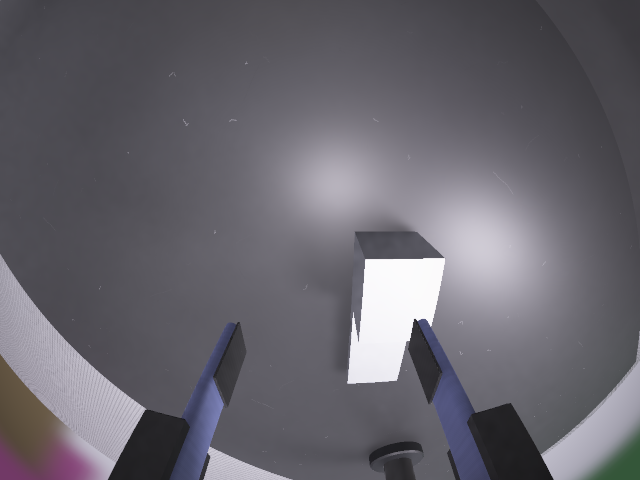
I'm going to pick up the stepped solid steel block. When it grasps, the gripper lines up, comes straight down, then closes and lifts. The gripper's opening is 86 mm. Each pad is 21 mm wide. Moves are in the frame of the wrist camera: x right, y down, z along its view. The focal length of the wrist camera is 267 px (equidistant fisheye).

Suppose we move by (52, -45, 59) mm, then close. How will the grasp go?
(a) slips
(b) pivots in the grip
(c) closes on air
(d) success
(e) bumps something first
b

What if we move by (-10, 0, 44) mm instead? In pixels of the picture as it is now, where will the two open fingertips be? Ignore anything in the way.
(247, 314) and (375, 313)

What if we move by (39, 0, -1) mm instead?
(318, 340) and (474, 327)

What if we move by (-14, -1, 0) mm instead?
(218, 333) and (385, 333)

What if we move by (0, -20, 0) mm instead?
(241, 300) and (413, 296)

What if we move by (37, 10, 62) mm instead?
(317, 322) and (429, 315)

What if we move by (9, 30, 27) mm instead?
(271, 366) and (406, 361)

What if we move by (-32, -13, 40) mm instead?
(213, 294) and (343, 295)

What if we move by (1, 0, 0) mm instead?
(244, 337) and (411, 334)
